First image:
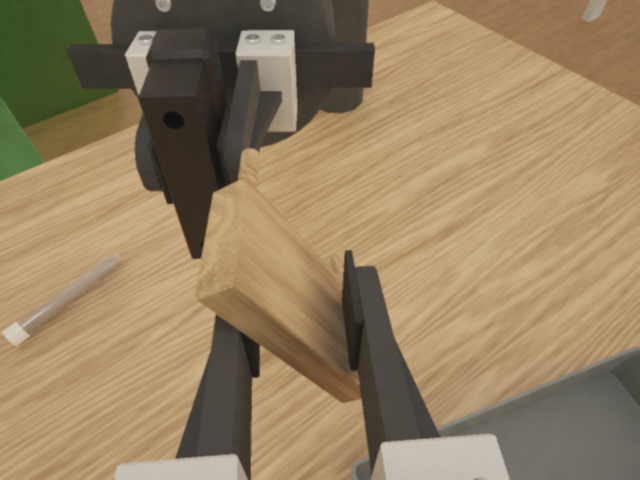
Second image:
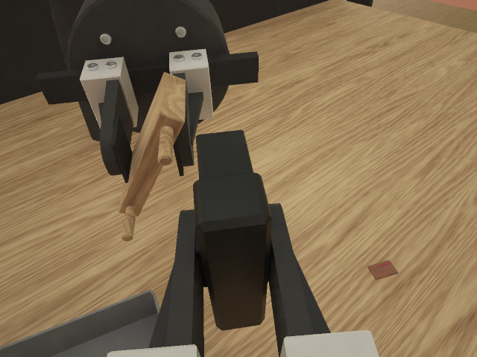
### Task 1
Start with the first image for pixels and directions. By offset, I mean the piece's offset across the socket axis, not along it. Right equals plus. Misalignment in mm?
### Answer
27.1 mm
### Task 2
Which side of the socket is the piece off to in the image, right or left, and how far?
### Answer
Right, 27.1 mm
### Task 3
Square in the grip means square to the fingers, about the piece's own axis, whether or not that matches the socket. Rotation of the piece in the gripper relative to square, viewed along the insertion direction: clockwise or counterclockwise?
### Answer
Counterclockwise
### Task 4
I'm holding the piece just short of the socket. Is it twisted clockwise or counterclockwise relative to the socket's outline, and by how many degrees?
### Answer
Counterclockwise, 29 degrees.
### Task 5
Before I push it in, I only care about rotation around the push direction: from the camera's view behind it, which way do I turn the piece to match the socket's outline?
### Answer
Clockwise
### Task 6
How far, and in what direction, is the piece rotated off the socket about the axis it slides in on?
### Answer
29 degrees counterclockwise
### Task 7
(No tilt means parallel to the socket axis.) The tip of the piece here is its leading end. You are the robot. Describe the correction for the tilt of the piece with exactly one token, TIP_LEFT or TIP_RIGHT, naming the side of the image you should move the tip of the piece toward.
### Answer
TIP_LEFT
